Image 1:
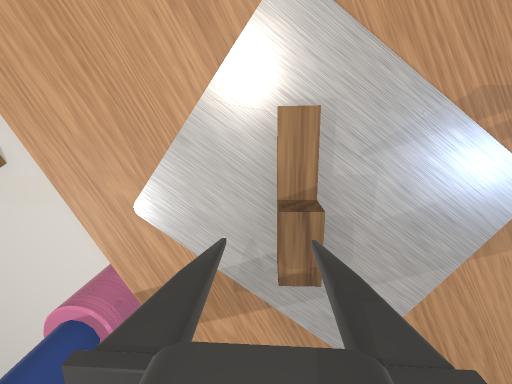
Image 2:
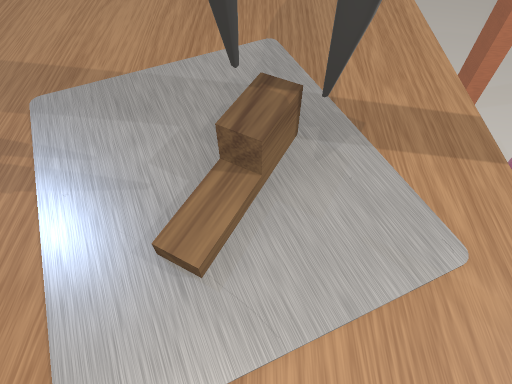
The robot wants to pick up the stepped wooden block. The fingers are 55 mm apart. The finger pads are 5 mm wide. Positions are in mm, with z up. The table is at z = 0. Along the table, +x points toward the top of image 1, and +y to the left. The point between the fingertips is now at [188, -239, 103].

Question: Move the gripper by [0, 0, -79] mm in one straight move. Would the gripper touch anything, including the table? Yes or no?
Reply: Yes
